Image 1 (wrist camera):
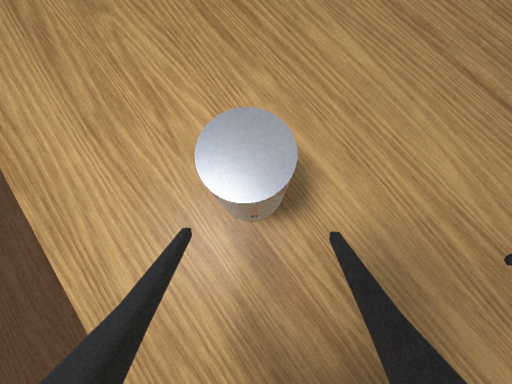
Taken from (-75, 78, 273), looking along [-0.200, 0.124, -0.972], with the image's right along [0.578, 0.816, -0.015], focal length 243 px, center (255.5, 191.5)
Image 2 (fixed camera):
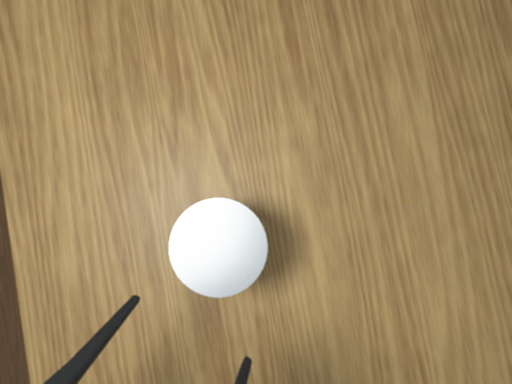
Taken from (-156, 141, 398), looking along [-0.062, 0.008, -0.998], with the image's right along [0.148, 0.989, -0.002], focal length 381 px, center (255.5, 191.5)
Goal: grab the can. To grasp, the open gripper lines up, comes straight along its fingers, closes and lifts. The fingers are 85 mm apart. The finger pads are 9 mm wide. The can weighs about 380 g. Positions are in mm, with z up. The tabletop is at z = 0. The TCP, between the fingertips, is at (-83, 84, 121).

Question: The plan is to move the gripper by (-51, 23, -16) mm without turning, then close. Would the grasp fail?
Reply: No.
